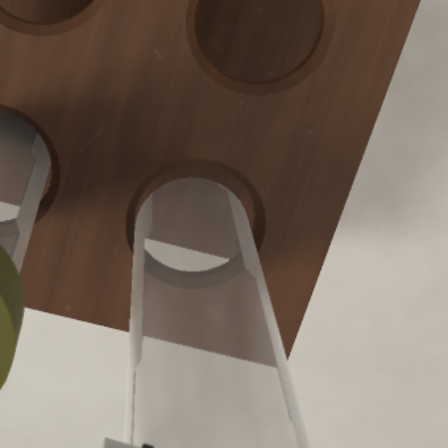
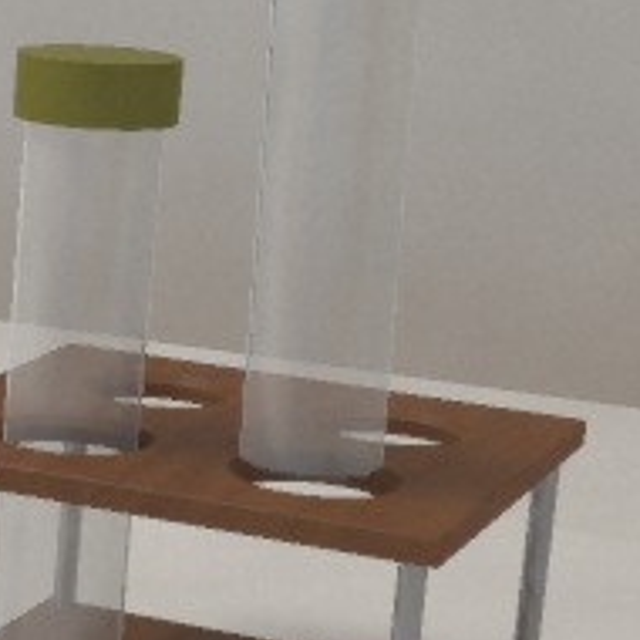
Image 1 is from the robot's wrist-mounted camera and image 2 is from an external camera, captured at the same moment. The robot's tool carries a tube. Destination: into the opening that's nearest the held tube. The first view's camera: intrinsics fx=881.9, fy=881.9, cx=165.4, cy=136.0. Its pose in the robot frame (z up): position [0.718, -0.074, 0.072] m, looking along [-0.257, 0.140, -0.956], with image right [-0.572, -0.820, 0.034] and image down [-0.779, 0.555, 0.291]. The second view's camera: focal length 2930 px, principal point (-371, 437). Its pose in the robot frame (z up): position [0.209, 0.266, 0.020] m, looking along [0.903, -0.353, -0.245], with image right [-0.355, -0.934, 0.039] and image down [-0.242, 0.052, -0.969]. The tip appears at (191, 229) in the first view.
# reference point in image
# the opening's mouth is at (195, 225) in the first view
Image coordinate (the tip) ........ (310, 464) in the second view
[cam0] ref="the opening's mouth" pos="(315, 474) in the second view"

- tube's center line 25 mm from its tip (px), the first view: (197, 278)
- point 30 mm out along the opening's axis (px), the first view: (206, 285)
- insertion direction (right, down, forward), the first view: [-0.03, -0.29, 0.96]
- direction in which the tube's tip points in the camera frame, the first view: [-0.01, -0.28, 0.96]
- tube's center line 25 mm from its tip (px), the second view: (320, 330)
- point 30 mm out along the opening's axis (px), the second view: (331, 313)
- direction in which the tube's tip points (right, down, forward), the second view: [-0.02, 0.97, 0.23]
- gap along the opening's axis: 1.8 mm
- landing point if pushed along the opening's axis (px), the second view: (309, 473)
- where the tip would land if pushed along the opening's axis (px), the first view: (191, 226)
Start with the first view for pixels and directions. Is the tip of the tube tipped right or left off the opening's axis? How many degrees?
1.1° right
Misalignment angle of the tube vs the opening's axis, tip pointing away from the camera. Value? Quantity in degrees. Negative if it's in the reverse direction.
0.6
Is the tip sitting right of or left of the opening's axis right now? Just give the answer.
left
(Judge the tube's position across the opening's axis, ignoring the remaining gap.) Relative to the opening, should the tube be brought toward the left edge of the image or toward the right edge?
It should be brought toward the right edge.
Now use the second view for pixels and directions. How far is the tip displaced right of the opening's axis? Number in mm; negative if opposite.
-1.0
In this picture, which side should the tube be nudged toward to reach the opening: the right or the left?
It should be nudged toward the right.
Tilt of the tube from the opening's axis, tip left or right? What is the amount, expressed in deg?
1.2° right
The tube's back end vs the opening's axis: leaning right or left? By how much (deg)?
1.2° left
